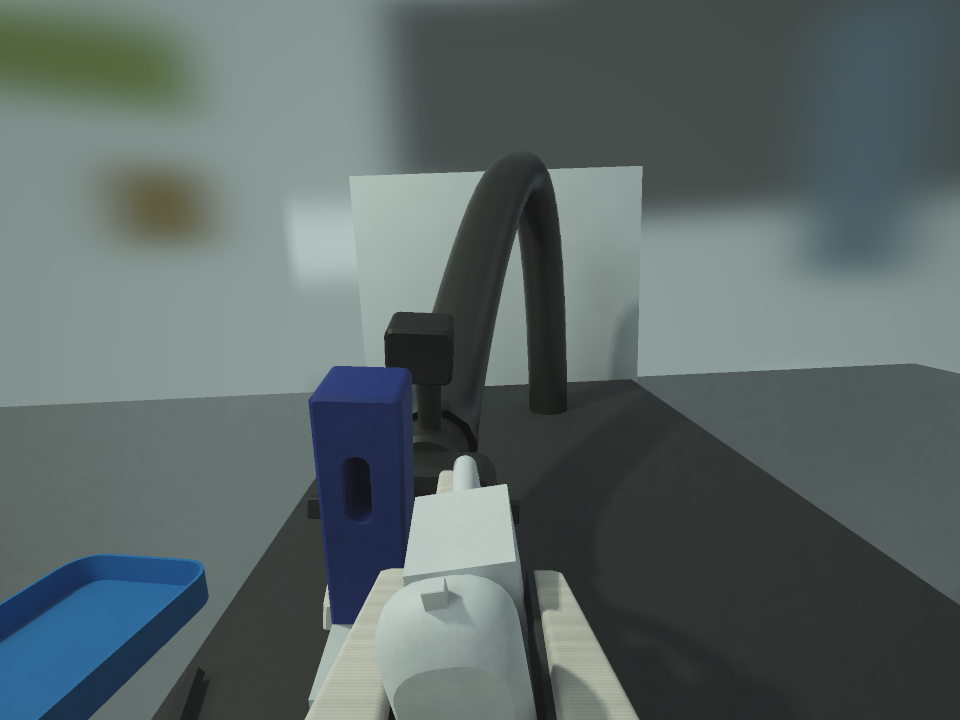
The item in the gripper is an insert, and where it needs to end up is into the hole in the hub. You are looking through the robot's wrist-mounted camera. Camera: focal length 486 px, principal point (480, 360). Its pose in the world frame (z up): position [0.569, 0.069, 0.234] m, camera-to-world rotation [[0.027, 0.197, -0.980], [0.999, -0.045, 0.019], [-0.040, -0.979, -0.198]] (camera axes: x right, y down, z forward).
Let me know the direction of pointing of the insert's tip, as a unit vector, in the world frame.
[-0.98, 0.01, 0.19]

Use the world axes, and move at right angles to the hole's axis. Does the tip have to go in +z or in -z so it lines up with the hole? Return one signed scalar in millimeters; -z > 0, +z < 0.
1

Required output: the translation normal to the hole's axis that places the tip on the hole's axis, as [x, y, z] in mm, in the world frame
[-0.9, -25.4, -0.9]

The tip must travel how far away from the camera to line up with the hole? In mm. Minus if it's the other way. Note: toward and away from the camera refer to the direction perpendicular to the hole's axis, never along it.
7

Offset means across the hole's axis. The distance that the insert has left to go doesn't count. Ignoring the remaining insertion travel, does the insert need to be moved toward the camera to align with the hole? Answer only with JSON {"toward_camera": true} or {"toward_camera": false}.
{"toward_camera": false}

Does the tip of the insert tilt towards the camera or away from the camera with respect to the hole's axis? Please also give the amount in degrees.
1° towards

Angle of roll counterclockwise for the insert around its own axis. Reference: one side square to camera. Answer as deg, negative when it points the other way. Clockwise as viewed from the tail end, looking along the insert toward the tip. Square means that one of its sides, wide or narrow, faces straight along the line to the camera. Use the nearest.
10

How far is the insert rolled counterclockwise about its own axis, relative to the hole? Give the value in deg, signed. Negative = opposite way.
11

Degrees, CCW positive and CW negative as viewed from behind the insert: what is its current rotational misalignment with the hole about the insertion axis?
11°

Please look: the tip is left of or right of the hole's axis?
right

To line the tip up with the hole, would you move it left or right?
left

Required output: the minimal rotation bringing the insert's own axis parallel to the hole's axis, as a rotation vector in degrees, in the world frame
[0, -1, -1]

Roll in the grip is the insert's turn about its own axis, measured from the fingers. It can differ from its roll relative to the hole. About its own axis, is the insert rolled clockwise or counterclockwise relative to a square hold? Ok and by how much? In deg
11° counterclockwise
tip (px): (469, 485)
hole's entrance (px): (357, 491)
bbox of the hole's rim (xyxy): [342, 458, 371, 522]
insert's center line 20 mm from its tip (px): (469, 551)
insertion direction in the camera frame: [-0.01, -0.37, 0.93]
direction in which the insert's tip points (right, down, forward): [-0.02, -0.38, 0.92]

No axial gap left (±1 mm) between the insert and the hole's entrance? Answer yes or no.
yes
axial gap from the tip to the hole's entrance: 0 mm
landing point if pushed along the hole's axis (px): (469, 484)
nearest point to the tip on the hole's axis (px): (357, 492)
